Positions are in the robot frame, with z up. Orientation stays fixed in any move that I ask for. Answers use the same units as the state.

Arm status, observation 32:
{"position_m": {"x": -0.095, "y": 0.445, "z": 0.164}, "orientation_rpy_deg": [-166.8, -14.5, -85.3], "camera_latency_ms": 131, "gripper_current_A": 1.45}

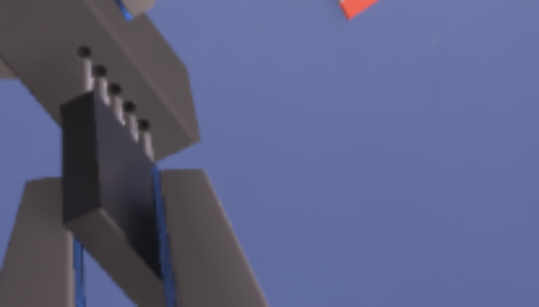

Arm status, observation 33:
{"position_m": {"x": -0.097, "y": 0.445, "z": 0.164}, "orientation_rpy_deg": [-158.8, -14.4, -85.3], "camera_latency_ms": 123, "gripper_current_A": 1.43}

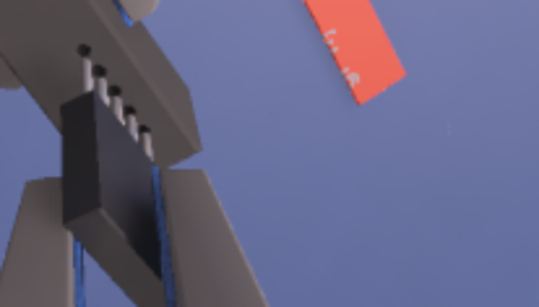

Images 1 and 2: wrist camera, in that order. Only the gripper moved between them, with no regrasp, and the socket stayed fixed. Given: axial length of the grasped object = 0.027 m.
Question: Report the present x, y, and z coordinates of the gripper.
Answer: {"x": -0.097, "y": 0.445, "z": 0.164}

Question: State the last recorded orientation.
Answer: [-158.8, -14.4, -85.3]

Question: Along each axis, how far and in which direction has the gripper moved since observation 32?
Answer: {"x": -0.002, "y": 0.000, "z": 0.000}
